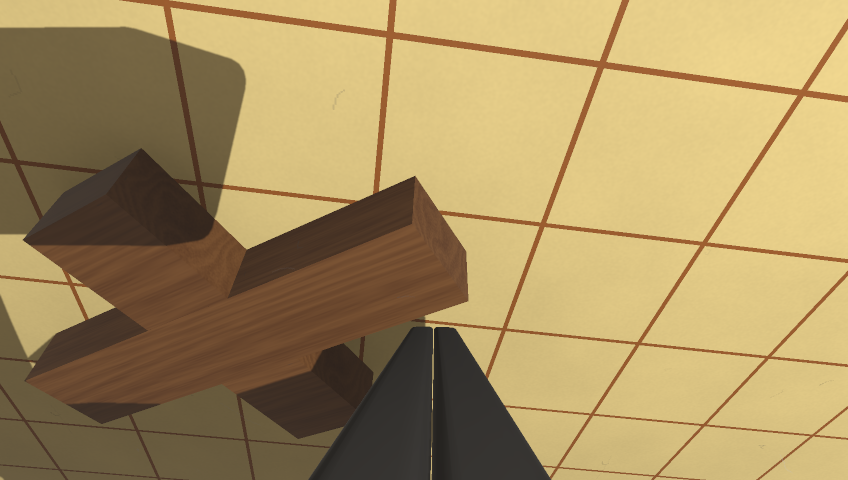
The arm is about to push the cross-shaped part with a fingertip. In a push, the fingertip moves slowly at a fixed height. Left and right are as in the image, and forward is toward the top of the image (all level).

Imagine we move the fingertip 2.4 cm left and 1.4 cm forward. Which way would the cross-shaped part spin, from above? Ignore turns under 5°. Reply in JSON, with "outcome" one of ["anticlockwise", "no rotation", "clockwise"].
{"outcome": "anticlockwise"}
